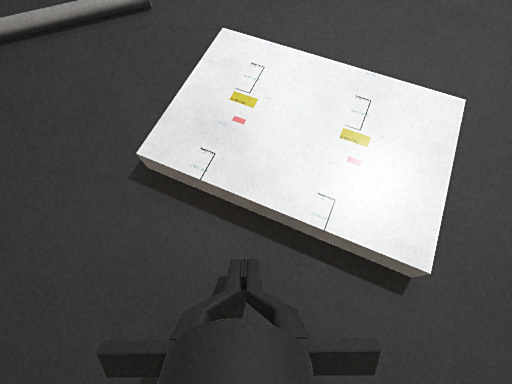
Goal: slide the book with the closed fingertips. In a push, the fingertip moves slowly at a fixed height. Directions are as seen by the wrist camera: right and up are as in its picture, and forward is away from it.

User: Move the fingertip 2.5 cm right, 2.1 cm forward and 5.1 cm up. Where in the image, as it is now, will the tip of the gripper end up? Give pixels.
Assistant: (283, 181)

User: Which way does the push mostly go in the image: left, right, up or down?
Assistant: up

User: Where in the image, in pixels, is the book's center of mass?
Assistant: (303, 134)

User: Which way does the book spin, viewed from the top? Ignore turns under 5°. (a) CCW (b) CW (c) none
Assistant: c
